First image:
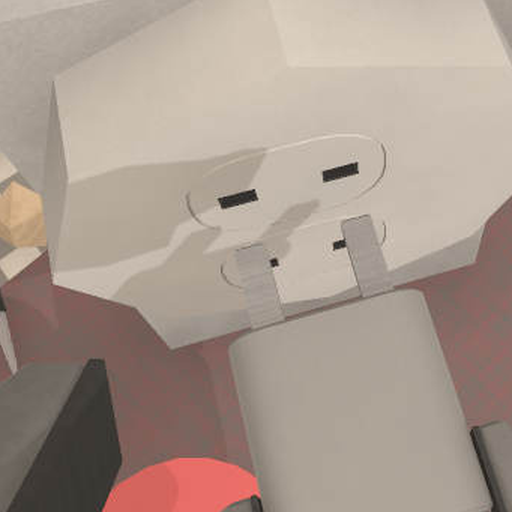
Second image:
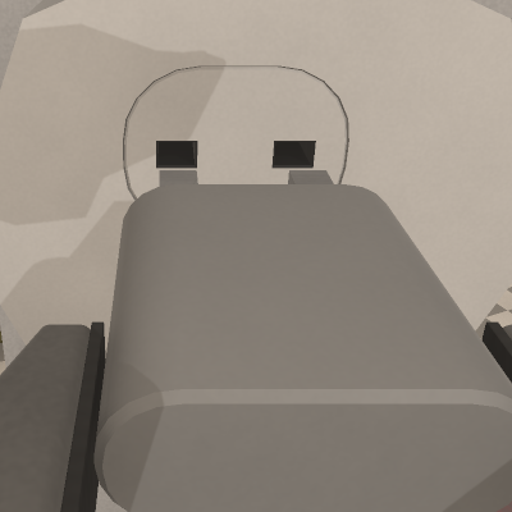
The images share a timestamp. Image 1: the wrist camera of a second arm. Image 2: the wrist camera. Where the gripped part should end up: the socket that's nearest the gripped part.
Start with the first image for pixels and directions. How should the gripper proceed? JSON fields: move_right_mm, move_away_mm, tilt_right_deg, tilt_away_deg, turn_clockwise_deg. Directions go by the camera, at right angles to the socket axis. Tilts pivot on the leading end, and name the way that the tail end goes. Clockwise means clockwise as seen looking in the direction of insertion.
{"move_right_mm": 0.0, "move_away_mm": 0.0, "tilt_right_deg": 0, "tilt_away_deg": 0, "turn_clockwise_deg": 0}
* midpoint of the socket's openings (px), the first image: [289, 185]
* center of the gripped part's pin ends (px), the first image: [303, 234]
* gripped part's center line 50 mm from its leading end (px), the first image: [371, 481]
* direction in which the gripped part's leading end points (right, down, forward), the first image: [-0.29, -0.86, 0.42]
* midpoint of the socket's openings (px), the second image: [235, 154]
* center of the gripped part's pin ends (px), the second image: [241, 179]
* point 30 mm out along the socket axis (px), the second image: [255, 232]
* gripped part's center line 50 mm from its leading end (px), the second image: [295, 382]
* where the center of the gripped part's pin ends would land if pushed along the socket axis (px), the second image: [235, 154]
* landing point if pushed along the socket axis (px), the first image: [289, 185]
